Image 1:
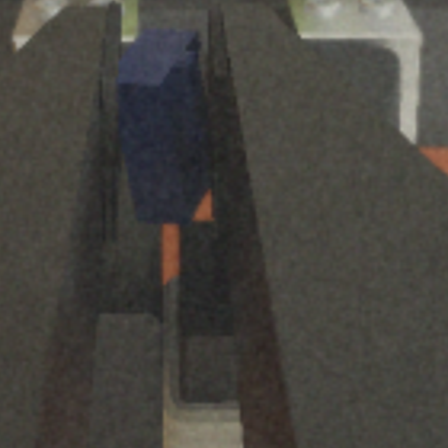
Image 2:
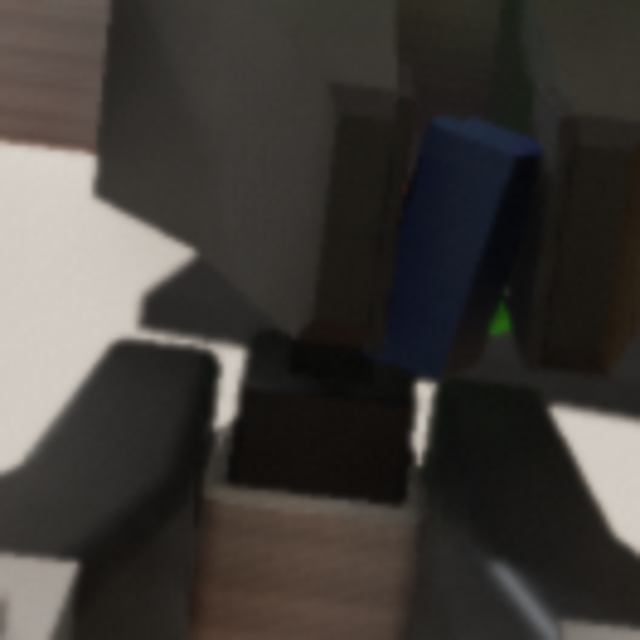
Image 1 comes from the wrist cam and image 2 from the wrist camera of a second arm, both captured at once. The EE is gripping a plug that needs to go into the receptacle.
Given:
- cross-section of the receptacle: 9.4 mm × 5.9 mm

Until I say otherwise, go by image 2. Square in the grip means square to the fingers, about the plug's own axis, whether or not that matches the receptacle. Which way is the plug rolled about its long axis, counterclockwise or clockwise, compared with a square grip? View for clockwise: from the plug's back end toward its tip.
Clockwise
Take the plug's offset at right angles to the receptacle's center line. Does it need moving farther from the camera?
Yes.
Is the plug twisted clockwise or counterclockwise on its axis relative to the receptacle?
Clockwise
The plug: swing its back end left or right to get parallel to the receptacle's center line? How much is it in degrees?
Left, 10 degrees
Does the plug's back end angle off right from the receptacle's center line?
Yes
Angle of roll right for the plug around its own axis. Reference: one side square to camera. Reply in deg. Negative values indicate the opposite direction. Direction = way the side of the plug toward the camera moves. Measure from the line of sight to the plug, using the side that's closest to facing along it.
-15
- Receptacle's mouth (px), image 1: (243, 269)
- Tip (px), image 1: (180, 197)
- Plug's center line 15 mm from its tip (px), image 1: (152, 62)
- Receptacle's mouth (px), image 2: (330, 362)
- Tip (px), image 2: (421, 360)
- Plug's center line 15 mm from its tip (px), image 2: (492, 147)
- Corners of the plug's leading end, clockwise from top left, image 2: (360, 354), (406, 336), (478, 366), (436, 386)
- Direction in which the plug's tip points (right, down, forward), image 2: [-0.31, 0.93, 0.21]
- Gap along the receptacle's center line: 3 mm
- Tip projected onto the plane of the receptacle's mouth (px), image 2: (415, 399)
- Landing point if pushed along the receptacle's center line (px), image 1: (180, 220)
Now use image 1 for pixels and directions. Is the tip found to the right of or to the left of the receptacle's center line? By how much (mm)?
Left, 6 mm
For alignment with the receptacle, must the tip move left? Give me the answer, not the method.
No
